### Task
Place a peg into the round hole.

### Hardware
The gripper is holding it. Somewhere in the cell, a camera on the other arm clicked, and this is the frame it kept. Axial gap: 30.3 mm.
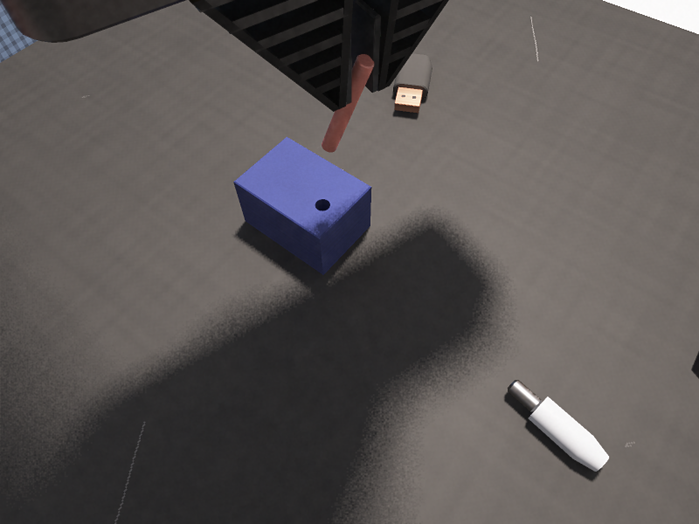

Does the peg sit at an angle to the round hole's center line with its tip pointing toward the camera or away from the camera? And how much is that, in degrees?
6° away
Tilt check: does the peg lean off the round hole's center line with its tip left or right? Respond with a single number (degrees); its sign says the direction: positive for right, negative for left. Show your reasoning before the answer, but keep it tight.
Tip at [328, 146]
30 mm back along its center line: [357, 78]
If it were straight, that would be at [323, 69]
The difference has a component of 33.3 px right
At about 3.62 px/mm, that's 33.3 / 3.62 = 9.2 mm
Its rear end leans asin(9.2 / 30) = 18° that way, so its tip points left
Final answer: -18
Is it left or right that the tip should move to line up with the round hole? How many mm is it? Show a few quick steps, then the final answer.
Tip at [328, 146], round hole at [322, 205]
Gap along the axis ≈ 30.3 mm
Pushed straight in, it lands at [332, 204]
Its miss has a component of 10.0 px right
Scale that way ≈ 2.69 px/mm
Offset = 10.0 / 2.69 = 3.7 mm
Final answer: 3.7 mm left
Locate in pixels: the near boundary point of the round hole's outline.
[323, 211]
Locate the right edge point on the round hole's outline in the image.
[330, 204]
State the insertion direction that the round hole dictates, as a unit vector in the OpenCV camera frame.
[0.02, 0.54, 0.84]
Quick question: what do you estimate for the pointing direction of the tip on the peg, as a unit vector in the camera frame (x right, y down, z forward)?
[-0.29, 0.45, 0.85]
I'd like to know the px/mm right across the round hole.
2.7
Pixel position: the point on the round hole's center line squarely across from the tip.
[317, 146]
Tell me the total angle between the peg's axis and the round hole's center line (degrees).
19
